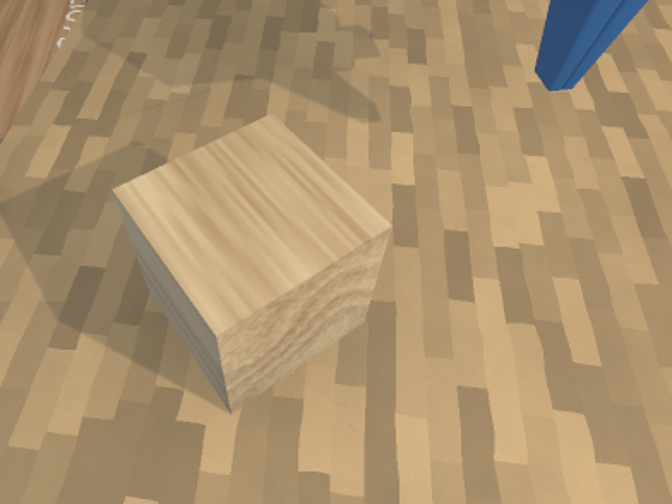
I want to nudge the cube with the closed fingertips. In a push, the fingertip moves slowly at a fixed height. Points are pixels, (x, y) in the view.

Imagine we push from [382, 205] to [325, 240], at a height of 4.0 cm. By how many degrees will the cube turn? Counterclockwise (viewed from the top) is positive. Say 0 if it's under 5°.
-14
